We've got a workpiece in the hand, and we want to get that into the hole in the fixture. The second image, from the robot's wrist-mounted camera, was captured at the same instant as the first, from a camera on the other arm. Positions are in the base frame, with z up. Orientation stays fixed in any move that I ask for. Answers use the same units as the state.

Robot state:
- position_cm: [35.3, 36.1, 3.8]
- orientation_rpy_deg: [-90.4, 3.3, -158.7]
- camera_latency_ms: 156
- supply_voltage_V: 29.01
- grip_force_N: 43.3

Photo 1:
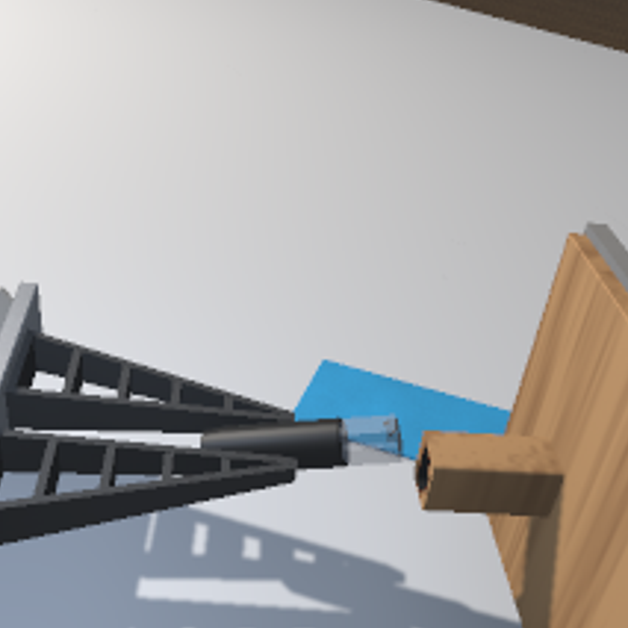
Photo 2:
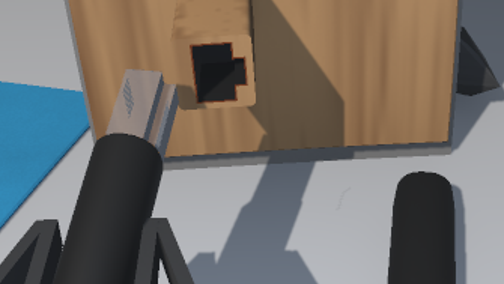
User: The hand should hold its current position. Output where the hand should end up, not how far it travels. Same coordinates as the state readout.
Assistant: [35.3, 36.1, 3.8]
